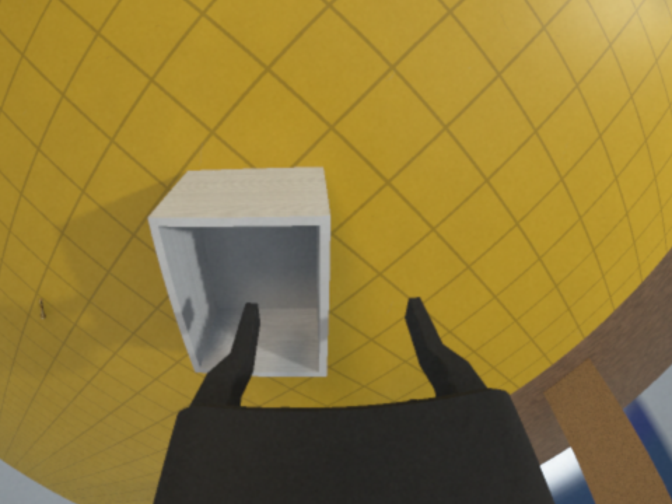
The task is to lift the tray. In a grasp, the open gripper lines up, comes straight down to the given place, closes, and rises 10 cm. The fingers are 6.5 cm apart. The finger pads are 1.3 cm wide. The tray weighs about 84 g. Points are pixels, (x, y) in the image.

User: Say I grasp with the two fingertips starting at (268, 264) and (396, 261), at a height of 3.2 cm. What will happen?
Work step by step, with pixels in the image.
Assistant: Way in: clear.
The fingers overlap it by 2.4 cm from their tips.
Width at the pads: 0.3 cm
Once gripped, the pads press on it head-on.
Weight: about 84 g
Center of mass: (256, 271), 3.7 cm horizontally from the middle of where it's gripped
The pads can hold that.
Answer: It's held firmly, and lifts cleanly.
